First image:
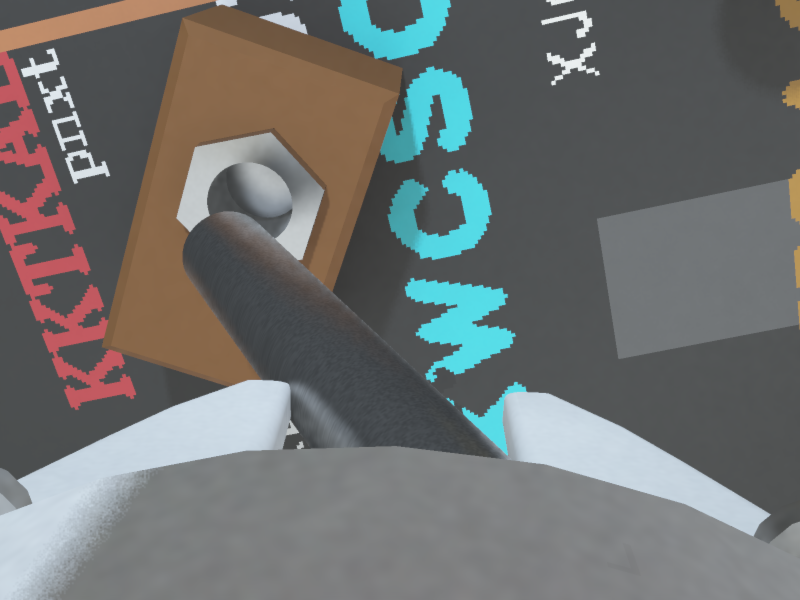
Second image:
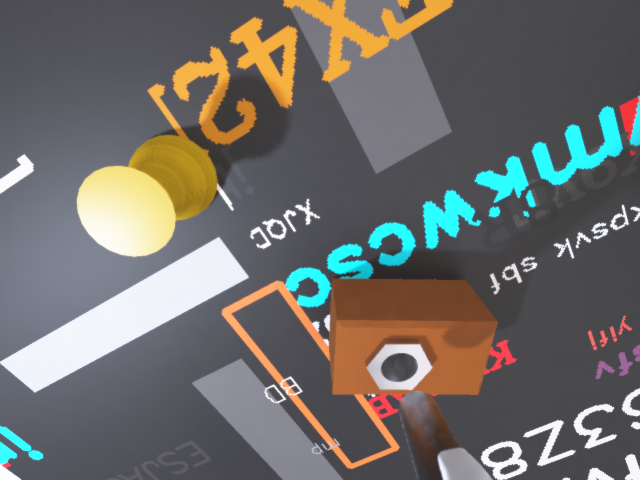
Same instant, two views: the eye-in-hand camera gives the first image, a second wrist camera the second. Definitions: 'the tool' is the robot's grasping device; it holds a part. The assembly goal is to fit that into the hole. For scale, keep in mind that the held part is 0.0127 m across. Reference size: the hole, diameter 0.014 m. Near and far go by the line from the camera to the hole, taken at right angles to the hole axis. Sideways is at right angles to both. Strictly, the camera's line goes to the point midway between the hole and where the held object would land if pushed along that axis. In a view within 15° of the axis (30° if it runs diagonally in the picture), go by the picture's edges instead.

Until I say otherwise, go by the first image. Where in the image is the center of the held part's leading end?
(226, 254)
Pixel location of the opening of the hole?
(249, 204)
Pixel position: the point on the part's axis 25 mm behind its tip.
(281, 316)
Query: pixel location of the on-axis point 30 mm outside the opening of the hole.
(211, 265)
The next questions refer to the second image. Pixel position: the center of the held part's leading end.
(418, 410)
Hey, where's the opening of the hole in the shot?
(399, 367)
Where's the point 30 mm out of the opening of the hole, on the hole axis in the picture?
(421, 438)
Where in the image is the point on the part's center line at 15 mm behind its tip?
(427, 432)
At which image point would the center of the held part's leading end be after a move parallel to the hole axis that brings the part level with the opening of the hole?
(403, 366)
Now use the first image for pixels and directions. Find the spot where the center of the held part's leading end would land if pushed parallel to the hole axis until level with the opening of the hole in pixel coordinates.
(250, 214)
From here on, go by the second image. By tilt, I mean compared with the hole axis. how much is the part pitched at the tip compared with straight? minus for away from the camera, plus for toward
-26°
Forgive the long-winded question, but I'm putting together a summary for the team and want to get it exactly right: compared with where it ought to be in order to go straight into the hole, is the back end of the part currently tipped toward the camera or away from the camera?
Toward
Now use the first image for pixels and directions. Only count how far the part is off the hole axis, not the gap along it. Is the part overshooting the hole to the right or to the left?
right
